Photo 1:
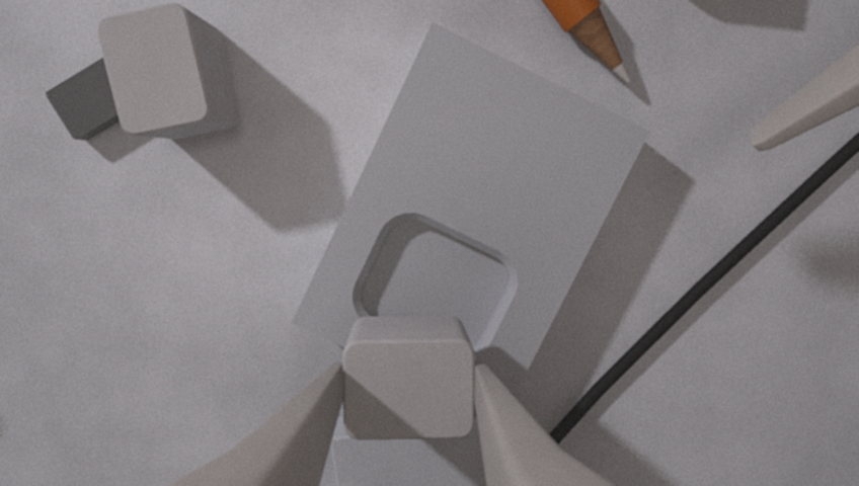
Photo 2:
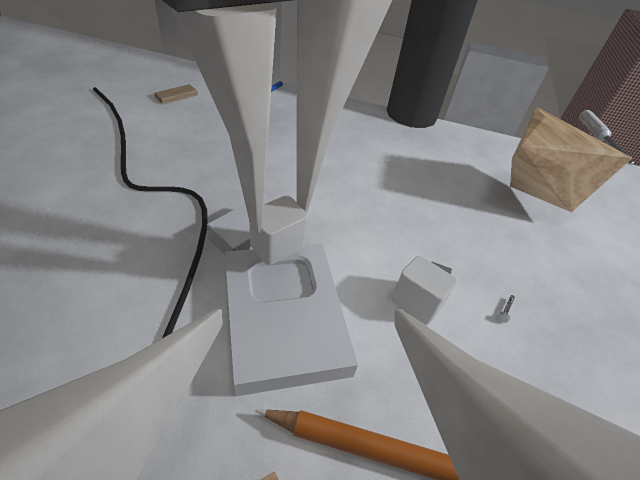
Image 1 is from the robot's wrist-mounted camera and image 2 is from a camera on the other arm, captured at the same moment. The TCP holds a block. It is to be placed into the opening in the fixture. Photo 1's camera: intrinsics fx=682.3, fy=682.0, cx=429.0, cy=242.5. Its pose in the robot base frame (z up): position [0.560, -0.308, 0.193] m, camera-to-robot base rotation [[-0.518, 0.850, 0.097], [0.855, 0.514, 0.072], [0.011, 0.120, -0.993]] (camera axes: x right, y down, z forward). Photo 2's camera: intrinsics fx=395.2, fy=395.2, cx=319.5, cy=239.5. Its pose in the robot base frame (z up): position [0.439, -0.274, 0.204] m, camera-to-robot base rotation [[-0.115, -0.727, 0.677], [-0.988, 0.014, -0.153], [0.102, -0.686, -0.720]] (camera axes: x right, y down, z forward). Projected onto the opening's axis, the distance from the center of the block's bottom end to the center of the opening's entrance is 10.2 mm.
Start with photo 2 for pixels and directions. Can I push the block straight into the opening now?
No. Tilt the block's rear end 3 deg further from the camera, pivoting on its leading end. Twist it 26 deg clockwise, as seen from its rear end. Move the block 3.6 mm to the right and 16.9 mm nearer to the camera. Then guide it straight in.

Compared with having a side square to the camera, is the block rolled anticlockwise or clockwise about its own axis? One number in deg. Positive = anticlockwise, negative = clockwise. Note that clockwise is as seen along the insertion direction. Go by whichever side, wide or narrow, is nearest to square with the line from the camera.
35

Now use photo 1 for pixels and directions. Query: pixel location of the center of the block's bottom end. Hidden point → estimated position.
[408, 358]

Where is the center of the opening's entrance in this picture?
[435, 289]

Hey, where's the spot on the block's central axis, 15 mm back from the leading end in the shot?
[408, 374]

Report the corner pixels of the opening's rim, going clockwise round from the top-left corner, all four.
[397, 210], [519, 269], [471, 365], [350, 309]

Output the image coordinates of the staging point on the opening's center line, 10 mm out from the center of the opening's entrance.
[435, 296]

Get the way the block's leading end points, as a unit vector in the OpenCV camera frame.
[-0.04, -0.08, 1.00]

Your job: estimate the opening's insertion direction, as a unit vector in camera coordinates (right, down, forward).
[-0.01, -0.12, 0.99]

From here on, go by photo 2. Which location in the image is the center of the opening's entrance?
[281, 277]

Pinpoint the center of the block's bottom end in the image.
[277, 245]

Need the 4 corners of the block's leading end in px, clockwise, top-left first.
[249, 243], [286, 225], [305, 246], [267, 266]

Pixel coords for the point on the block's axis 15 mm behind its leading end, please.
[278, 228]

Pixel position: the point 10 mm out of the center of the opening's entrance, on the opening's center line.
[282, 266]

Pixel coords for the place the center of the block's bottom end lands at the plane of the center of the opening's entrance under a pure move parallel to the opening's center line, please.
[276, 256]

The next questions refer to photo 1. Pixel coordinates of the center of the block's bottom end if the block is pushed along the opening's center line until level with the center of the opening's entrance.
[409, 347]
